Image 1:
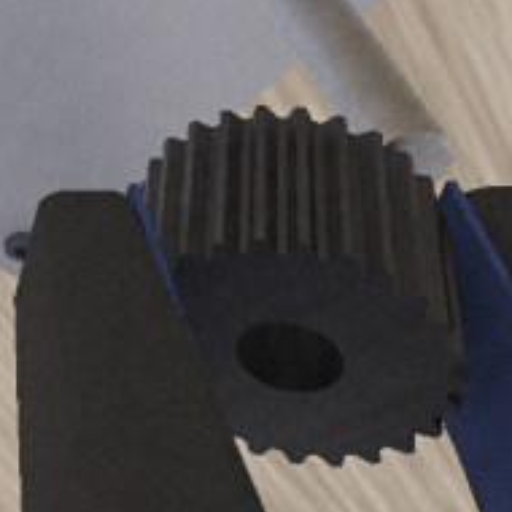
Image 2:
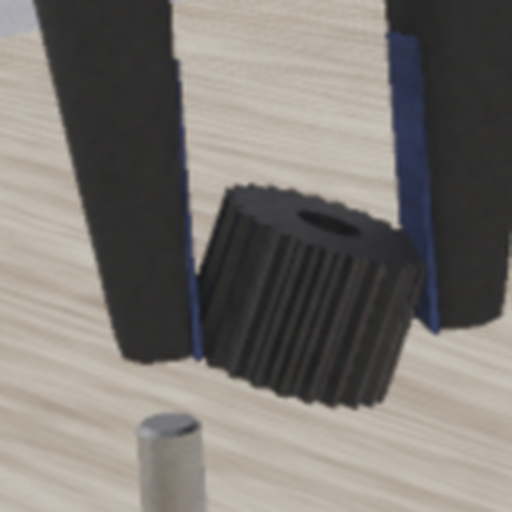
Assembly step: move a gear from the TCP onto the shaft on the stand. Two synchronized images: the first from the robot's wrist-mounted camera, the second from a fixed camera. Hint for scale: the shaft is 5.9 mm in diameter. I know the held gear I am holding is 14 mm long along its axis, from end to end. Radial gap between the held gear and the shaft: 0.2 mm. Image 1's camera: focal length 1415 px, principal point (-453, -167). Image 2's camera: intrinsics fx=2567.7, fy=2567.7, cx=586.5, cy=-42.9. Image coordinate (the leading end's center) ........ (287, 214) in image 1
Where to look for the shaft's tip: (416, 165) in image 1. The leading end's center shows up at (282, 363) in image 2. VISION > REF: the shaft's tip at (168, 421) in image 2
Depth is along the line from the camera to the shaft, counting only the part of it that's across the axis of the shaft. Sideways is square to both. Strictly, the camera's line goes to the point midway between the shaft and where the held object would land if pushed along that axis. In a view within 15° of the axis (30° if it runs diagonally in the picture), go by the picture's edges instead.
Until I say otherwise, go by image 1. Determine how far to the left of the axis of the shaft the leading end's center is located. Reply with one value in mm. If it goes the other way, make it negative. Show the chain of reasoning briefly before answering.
Leading end at (287, 214), shaft at (416, 165)
Gap along the axis ≈ 3.8 mm
Pushed straight on, it lands at (267, 176)
Its miss has a component of 135.2 px to the left
Scale that way ≈ 14.32 px/mm
Offset = 135.2 / 14.32 = 9.4 mm
So: 9.4

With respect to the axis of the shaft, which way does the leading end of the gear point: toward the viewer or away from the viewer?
Away

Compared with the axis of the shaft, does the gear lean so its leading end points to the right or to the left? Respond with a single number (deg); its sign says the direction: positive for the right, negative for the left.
17

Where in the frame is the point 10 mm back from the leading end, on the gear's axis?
(288, 315)

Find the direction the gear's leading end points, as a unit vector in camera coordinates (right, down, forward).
[0.40, -0.47, 0.78]

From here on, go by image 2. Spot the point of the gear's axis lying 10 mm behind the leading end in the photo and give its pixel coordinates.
(316, 262)

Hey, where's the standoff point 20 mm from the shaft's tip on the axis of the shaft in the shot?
(153, 206)

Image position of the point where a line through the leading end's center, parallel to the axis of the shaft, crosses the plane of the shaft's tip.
(284, 403)

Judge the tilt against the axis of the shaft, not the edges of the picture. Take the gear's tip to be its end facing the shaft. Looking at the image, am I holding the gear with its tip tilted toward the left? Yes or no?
Yes

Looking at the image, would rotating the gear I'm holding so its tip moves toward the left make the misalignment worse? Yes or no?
Yes
